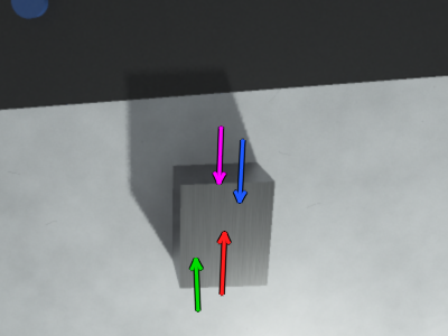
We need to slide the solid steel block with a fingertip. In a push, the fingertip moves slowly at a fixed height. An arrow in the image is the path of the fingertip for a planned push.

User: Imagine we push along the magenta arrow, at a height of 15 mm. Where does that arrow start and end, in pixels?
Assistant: From [221, 127] to [219, 182]

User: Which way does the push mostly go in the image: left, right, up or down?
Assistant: down

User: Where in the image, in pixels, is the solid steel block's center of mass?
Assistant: [219, 224]

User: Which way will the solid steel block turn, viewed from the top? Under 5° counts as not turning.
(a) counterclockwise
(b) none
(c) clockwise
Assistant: b
